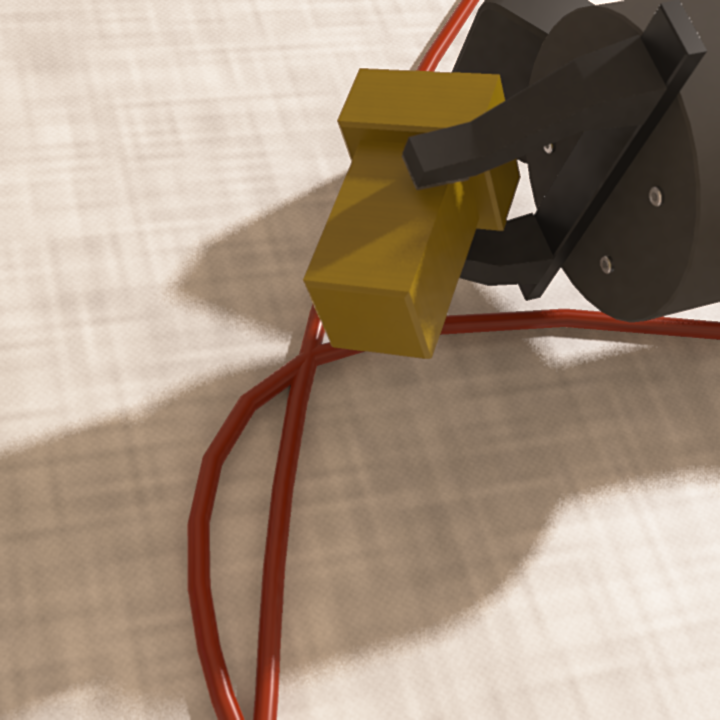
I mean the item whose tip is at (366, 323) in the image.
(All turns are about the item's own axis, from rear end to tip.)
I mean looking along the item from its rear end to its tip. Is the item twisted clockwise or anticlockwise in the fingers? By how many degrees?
clockwise, 27°

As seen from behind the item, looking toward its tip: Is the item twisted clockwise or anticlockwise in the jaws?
clockwise

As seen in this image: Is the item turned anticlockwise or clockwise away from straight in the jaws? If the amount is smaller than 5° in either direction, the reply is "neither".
anticlockwise
